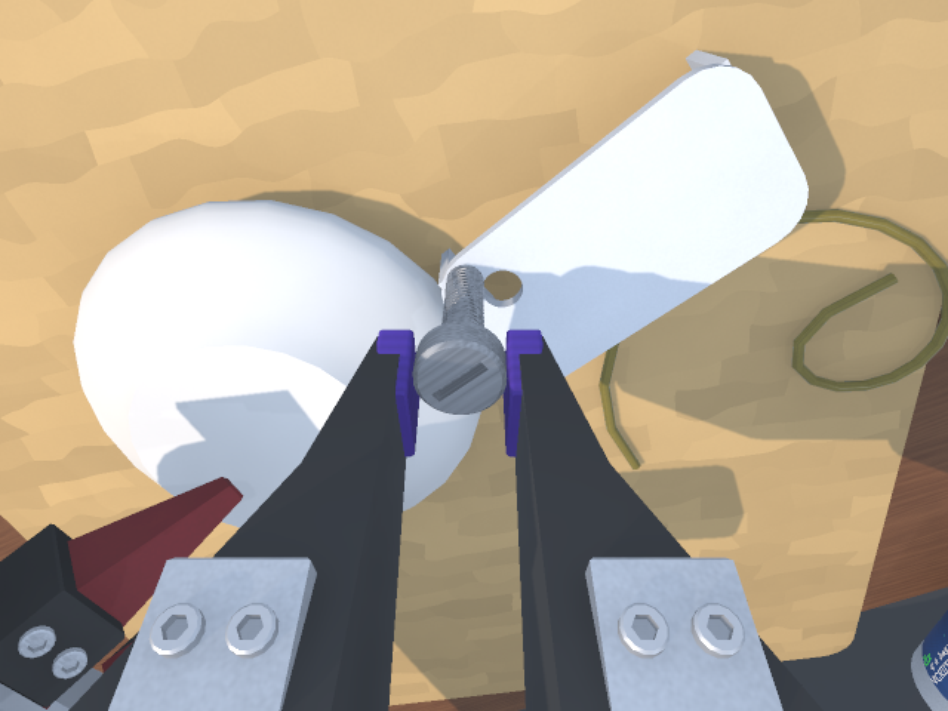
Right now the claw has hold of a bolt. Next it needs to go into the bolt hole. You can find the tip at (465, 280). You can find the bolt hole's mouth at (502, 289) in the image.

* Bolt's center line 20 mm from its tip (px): (463, 320)
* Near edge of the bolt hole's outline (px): (502, 270)
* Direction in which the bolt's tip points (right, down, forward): [0.01, -0.58, 0.82]
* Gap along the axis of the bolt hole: 0.3 mm
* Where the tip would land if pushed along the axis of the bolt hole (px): (465, 280)

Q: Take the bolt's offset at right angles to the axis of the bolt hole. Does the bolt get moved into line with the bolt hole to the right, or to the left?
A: right

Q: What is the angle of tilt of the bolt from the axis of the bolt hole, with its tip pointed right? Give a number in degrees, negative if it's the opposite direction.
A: 0.9

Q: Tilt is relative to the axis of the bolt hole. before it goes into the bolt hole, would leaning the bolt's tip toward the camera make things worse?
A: yes

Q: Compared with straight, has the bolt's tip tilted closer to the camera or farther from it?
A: Closer to the camera.

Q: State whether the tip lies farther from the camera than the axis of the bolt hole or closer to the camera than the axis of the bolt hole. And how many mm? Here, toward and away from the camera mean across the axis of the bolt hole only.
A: 3.0 mm closer

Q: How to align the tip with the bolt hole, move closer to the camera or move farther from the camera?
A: Farther
